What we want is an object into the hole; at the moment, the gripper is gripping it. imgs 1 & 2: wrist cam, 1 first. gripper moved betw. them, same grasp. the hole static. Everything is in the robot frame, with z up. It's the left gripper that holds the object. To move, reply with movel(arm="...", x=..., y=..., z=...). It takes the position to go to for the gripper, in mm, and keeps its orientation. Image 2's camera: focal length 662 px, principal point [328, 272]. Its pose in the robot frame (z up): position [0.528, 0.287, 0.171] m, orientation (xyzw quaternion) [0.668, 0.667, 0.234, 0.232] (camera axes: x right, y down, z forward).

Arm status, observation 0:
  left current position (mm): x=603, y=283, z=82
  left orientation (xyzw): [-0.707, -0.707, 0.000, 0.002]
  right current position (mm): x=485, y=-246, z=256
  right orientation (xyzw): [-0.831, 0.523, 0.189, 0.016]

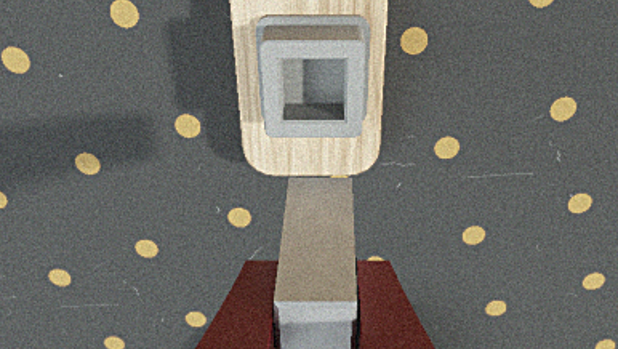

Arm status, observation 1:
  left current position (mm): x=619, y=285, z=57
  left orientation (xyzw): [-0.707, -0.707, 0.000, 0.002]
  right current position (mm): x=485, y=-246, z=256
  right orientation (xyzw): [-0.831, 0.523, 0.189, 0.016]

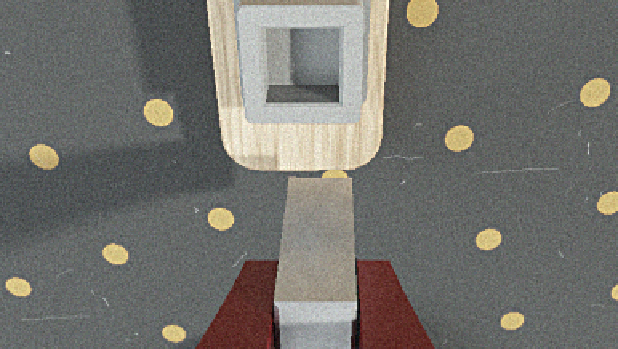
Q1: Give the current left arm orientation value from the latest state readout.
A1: [-0.707, -0.707, 0.000, 0.002]
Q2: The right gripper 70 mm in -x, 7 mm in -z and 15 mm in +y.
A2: movel(arm="right", x=415, y=-231, z=249)
